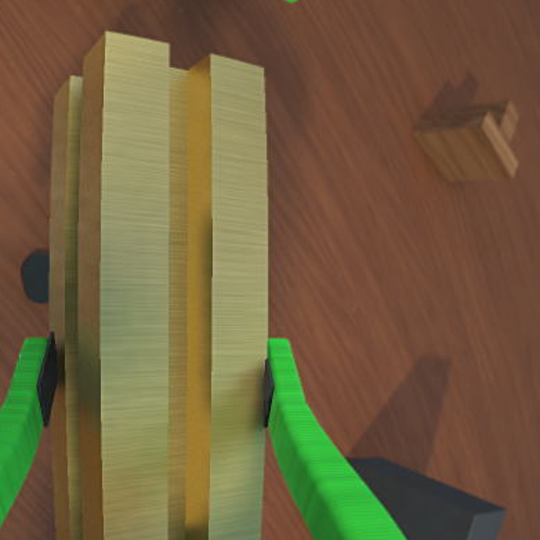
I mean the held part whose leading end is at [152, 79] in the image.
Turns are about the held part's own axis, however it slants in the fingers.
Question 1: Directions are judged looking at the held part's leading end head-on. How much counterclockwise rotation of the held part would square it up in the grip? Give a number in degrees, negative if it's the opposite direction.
-26.0
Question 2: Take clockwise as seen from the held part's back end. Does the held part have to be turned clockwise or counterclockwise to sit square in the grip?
Counterclockwise
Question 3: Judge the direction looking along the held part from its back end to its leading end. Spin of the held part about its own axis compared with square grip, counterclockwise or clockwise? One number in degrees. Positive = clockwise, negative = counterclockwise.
26.0
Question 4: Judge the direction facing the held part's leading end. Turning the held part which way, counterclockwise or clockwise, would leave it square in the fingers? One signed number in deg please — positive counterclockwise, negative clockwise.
-26.0
